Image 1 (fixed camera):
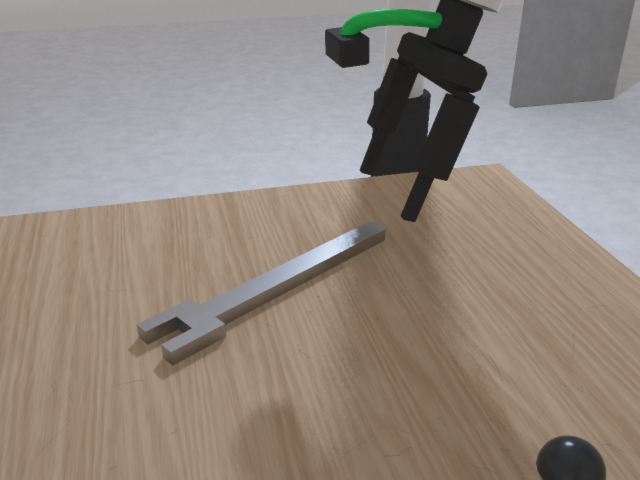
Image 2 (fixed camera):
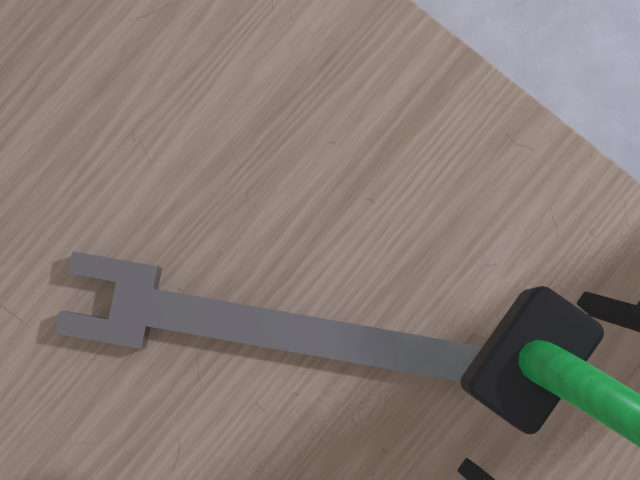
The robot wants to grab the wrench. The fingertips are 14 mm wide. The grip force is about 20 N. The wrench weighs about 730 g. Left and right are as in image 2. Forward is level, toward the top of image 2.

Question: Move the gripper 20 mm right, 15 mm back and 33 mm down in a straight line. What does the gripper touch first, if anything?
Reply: Nothing
